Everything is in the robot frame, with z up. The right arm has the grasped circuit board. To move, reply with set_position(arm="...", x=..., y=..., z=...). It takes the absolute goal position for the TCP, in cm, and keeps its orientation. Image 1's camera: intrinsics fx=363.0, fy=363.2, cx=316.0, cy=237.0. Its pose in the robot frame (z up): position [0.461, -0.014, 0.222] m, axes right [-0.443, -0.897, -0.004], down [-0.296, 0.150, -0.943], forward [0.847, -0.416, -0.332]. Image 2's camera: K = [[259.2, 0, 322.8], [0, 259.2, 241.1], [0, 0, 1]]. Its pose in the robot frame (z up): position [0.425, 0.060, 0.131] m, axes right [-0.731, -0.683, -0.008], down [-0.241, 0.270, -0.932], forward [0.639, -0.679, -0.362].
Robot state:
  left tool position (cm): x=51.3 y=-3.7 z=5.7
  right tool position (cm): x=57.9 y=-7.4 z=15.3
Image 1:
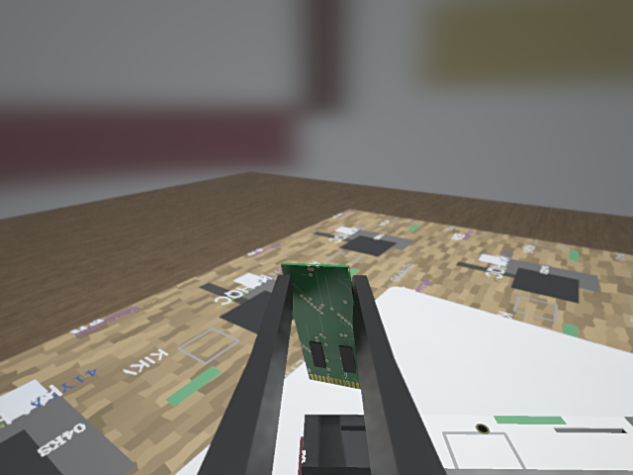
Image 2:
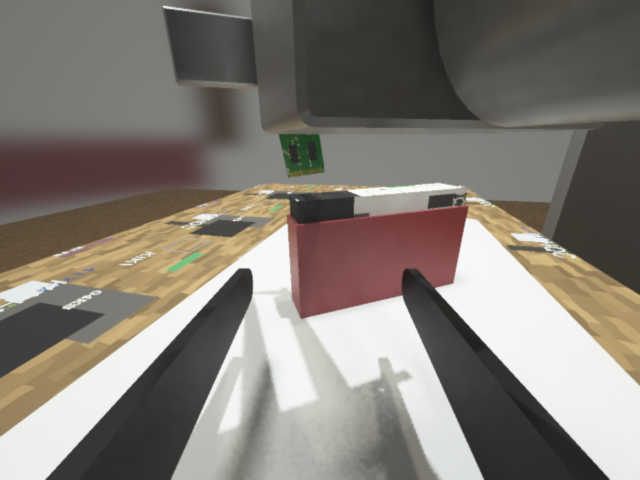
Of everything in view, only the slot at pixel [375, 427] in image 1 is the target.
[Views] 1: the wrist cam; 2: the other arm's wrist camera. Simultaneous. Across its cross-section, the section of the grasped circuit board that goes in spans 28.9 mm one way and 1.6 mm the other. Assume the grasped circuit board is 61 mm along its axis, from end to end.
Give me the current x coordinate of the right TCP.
57.9
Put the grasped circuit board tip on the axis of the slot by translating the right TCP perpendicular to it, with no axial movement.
set_position(arm="right", x=56.2, y=-8.3, z=15.3)
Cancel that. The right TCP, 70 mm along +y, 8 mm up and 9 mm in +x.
set_position(arm="right", x=58.8, y=-0.4, z=16.1)
